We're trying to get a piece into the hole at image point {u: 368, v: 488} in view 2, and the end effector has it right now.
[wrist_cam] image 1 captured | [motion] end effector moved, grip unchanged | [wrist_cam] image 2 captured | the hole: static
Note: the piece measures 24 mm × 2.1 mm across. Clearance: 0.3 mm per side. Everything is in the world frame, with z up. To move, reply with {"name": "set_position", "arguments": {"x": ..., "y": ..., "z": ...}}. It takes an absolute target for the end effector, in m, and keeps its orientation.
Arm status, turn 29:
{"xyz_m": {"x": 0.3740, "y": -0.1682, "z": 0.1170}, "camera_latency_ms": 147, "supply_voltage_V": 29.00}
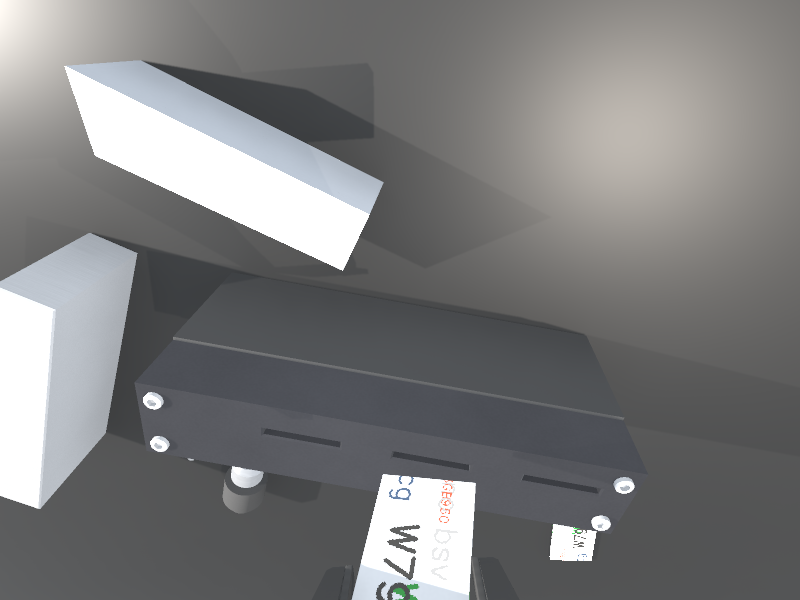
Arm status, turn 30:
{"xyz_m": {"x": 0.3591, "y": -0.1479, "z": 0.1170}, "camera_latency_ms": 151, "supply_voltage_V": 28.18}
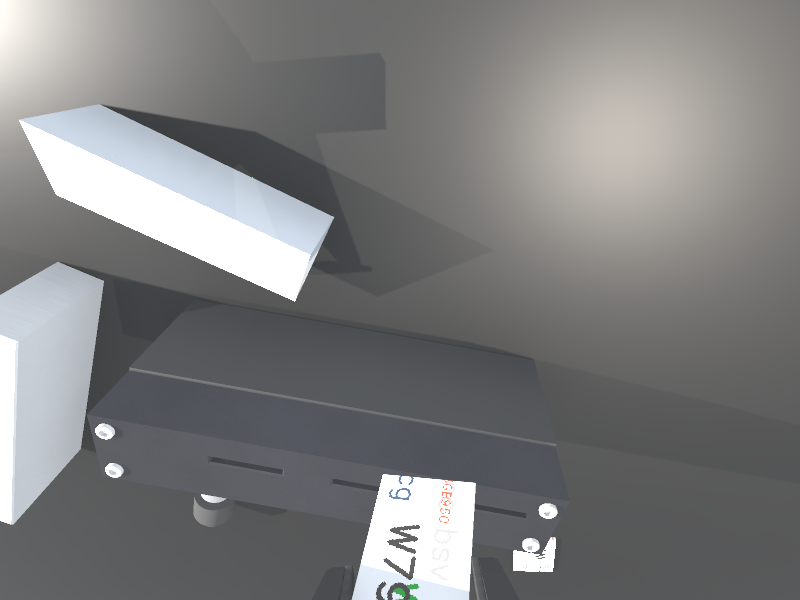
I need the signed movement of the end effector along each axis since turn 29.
{"x": -0.0149, "y": 0.0203, "z": 0.0000}
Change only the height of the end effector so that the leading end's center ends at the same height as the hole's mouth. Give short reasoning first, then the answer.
Now at {"x": 0.3591, "y": -0.1479, "z": 0.1170}
Move by {"x": 0.0000, "y": 0.0000, "z": -0.0199}
x: 0.3591 + 0.0000 = 0.3591
y: -0.1479 + 0.0000 = -0.1479
z: 0.1170 - 0.0199 = 0.0971
Final answer: {"name": "set_position", "arguments": {"x": 0.3591, "y": -0.1479, "z": 0.0971}}
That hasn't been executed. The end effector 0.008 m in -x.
{"name": "set_position", "arguments": {"x": 0.3511, "y": -0.1479, "z": 0.1170}}
